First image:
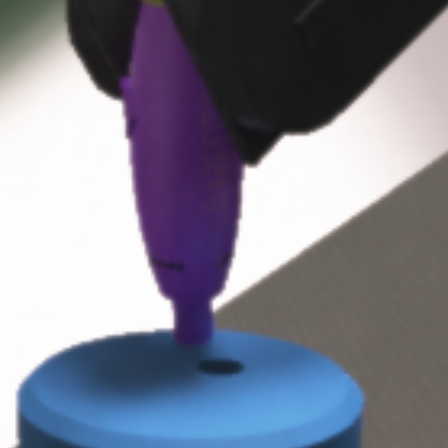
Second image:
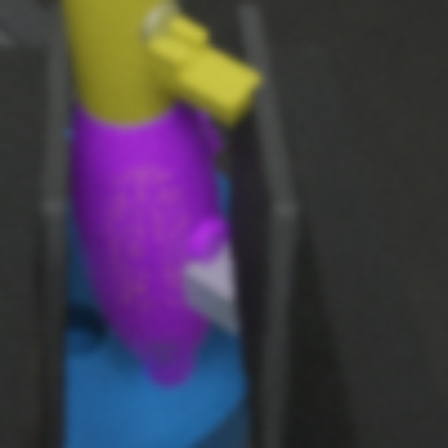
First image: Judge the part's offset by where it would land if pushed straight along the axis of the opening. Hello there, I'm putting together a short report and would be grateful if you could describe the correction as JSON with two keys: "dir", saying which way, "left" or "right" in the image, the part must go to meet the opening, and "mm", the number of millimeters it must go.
{"dir": "right", "mm": 2.8}
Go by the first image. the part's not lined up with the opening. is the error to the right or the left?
to the left
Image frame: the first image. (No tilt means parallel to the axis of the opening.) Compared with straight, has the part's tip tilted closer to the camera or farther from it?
Farther from the camera.
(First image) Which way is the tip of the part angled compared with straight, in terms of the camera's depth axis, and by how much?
Away from the camera, 12°
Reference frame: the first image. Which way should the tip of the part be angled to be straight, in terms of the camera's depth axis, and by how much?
Toward the camera, 12°
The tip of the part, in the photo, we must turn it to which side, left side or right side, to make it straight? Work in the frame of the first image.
left
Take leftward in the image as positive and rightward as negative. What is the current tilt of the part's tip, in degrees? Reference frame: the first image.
-2°
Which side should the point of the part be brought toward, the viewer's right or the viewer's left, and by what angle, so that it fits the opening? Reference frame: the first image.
The viewer's left, 2°
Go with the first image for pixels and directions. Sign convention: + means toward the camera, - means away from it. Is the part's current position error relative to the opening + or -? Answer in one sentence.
The error is -.
